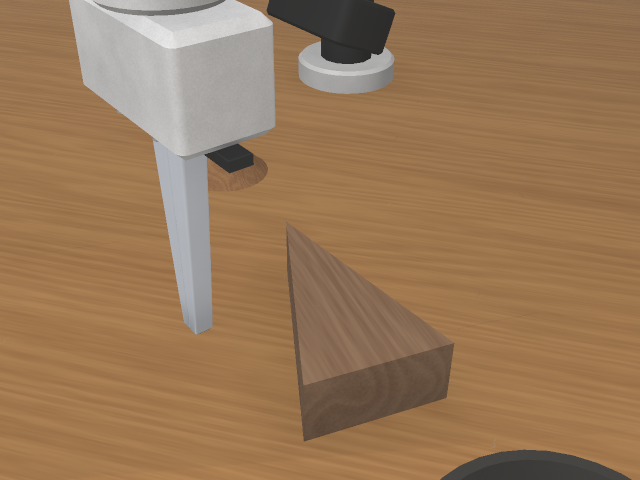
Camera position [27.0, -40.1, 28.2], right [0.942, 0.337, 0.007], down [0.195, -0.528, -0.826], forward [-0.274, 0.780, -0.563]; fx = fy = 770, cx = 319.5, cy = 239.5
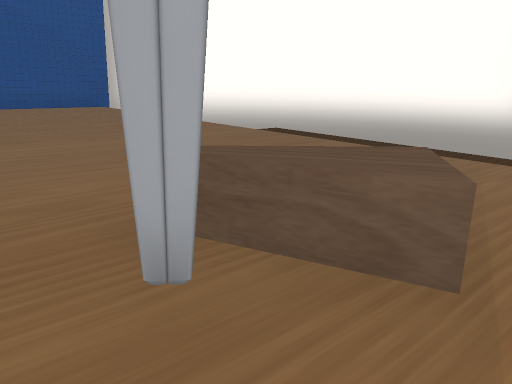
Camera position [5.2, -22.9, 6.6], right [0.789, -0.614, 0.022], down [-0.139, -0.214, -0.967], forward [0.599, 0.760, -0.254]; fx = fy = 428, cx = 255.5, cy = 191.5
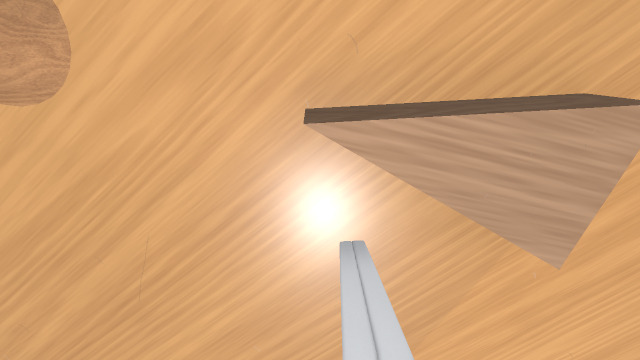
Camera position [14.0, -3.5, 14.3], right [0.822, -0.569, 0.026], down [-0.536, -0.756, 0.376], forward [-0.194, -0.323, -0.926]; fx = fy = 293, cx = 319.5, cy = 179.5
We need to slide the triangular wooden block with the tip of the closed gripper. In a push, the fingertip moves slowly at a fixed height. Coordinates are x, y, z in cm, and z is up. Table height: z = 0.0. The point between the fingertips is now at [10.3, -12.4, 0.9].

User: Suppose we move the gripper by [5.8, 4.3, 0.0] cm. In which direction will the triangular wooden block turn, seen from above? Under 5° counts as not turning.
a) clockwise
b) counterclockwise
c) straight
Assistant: a

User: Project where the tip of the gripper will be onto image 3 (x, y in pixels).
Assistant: [406, 122]

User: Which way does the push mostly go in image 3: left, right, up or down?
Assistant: up
